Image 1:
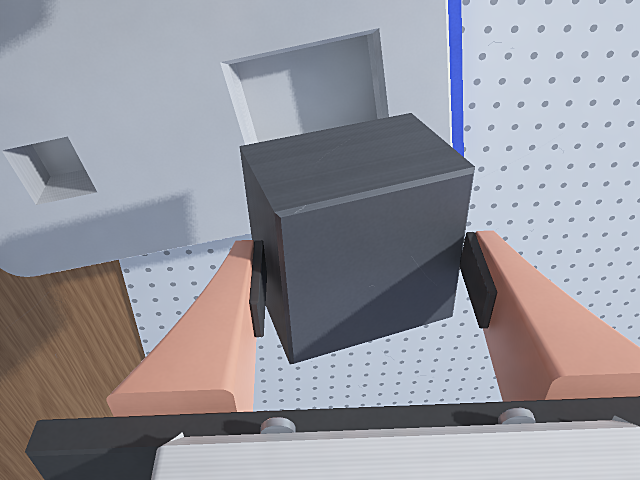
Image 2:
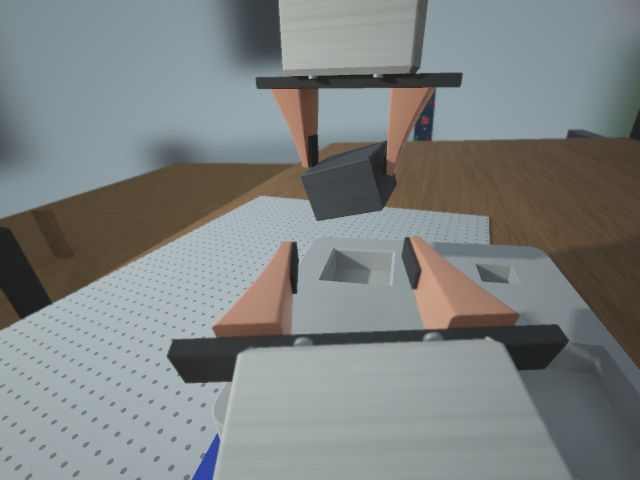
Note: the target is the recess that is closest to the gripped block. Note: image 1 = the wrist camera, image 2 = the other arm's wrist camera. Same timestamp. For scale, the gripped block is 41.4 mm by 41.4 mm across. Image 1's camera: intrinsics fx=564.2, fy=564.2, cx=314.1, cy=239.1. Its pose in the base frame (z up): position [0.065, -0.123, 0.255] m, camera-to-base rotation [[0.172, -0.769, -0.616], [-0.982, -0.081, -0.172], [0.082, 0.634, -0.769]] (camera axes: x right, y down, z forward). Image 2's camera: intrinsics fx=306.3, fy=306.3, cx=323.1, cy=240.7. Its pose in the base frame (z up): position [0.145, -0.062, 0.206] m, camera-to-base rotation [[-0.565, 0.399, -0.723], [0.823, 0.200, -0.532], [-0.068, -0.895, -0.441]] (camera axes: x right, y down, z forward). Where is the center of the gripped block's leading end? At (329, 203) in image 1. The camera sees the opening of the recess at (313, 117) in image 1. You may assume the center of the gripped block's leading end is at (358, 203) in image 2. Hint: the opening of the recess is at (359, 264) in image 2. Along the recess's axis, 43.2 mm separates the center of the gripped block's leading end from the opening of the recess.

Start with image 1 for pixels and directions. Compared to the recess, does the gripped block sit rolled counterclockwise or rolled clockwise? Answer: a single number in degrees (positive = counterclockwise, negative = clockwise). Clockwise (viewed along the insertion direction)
-9
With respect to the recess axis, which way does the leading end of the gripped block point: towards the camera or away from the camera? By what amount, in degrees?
1 deg away
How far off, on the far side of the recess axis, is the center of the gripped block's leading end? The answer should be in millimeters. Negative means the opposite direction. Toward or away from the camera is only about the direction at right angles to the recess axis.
1.4
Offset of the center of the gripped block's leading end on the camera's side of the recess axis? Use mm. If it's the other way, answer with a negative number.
-1.4
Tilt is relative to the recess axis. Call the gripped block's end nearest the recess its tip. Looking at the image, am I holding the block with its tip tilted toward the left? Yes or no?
Yes
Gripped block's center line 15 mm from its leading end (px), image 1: (352, 236)
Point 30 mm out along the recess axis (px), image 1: (323, 170)
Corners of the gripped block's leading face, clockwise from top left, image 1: (242, 147), (405, 115), (397, 247), (260, 282)
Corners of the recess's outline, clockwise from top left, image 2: (335, 248), (392, 251), (389, 284), (321, 278)
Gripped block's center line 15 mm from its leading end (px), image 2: (351, 180)
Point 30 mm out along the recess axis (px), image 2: (358, 223)
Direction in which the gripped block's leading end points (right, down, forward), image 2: [0.32, 0.87, 0.37]
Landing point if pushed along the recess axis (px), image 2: (359, 263)
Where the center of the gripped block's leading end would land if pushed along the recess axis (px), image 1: (315, 121)
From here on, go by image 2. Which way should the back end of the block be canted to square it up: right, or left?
It should be canted right.
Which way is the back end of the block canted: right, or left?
It's canted left.
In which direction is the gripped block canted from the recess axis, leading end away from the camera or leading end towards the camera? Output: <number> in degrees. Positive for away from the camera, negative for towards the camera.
-2
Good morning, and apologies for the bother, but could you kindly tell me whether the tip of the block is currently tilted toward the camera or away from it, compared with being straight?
Toward
